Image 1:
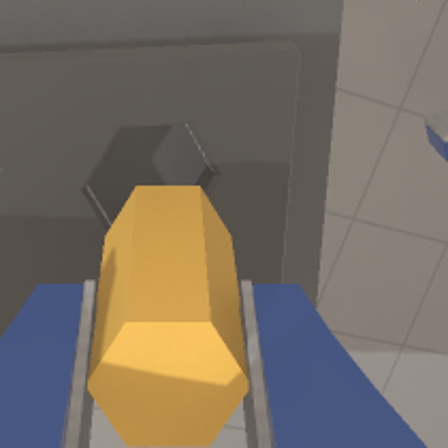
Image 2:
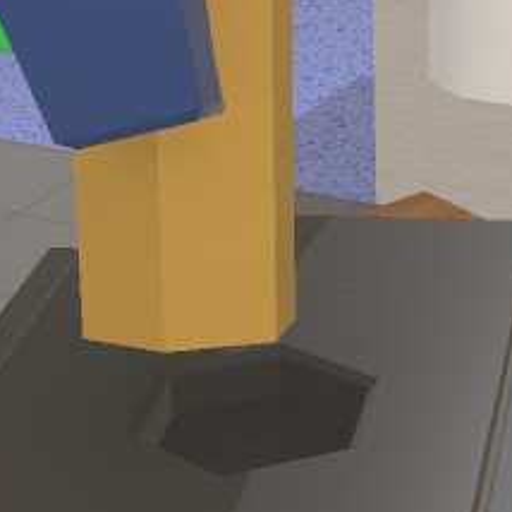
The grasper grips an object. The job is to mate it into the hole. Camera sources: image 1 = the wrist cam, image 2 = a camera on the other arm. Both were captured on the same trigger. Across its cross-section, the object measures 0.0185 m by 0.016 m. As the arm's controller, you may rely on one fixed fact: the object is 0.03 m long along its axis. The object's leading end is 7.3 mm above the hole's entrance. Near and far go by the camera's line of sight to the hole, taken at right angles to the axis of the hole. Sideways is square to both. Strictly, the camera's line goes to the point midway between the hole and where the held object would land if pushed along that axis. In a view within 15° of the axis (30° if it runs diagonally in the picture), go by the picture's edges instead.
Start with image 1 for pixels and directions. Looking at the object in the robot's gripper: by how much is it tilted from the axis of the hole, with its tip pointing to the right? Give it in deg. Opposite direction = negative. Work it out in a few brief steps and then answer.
Tip at (168, 236)
20 mm back along its center line: (168, 327)
If it were straight, that would be at (212, 322)
The difference has a component of 41.7 px to the left
At about 8.3 px/mm, that's 41.7 / 8.3 = 5.0 mm
Its tail end leans asin(5.0 / 20) = 14° that way, so its tip points to the right
So: 14
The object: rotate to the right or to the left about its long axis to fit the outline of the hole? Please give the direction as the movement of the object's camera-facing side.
Right
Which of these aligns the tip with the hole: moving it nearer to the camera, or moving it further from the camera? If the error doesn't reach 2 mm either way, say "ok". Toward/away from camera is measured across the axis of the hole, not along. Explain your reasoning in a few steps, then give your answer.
Image 1: tip at (168, 236), hole at (153, 182)
Image 2: tip at (190, 328), hole at (253, 405)
Let g be the gap along the axis, d the offset away from image 1's camera, and s the offset to the right in image 1
s ≈ -1.7 mm
In image 1 it looks 7.7 mm out along the axis: 0.52 g + 0.85 d + 0.01 s = 7.7
In image 2 it looks 6.7 mm out along the axis: 0.87 g - 0.11 d - 0.48 s = 6.7
Solving: g = 7.3 mm, d = 4.6 mm
So: Nearer
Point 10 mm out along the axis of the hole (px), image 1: (171, 215)
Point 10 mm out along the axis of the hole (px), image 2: (246, 298)
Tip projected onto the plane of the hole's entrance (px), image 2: (197, 405)
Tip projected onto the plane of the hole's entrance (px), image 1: (155, 210)
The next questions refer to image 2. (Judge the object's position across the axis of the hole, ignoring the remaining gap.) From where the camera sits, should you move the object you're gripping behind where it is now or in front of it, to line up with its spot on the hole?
In front
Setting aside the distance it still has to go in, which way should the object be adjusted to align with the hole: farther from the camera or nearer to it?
Nearer
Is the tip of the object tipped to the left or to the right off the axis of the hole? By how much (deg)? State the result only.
3° left
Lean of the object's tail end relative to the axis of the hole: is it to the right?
Yes
